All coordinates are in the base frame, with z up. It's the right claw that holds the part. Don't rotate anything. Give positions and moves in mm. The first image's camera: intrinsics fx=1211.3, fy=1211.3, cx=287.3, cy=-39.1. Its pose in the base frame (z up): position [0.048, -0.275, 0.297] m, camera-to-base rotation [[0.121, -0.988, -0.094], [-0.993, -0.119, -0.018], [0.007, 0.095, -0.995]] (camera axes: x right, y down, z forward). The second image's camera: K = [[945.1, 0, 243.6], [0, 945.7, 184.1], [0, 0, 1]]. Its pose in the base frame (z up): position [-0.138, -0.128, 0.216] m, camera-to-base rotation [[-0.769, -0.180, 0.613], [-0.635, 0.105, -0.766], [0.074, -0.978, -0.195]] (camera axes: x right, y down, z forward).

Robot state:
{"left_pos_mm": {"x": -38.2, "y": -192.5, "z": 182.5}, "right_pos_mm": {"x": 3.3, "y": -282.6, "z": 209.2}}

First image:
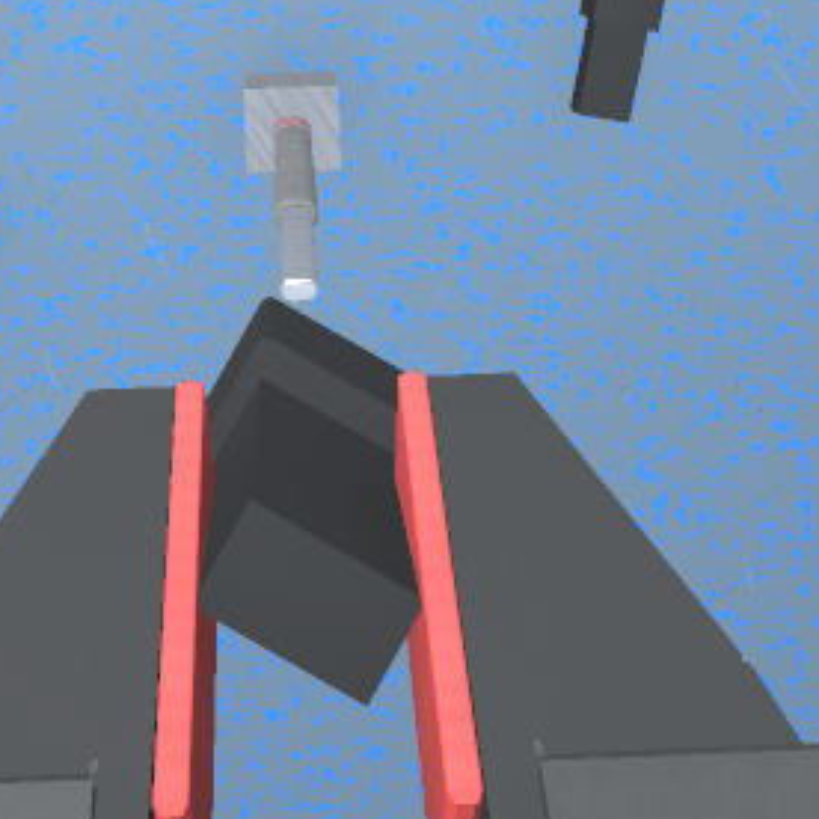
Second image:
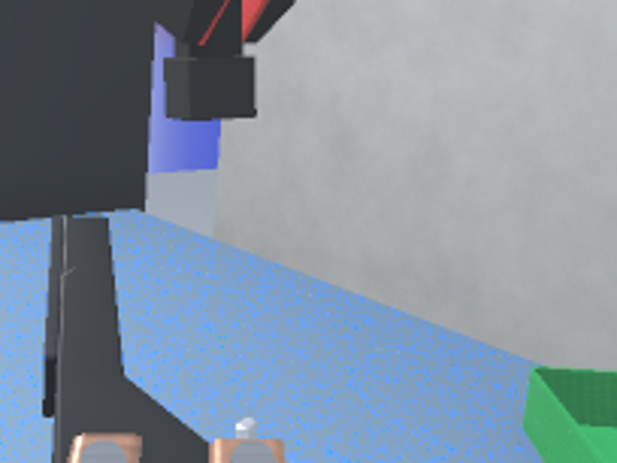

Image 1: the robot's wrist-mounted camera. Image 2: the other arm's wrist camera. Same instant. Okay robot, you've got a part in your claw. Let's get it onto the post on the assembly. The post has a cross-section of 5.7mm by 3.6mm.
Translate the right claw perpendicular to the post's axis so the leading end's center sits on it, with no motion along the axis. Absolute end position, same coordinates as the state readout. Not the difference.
{"x": -11.5, "y": -285.0, "z": 209.2}
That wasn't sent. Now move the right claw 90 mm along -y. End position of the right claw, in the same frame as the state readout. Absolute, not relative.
{"x": 3.3, "y": -372.6, "z": 209.2}
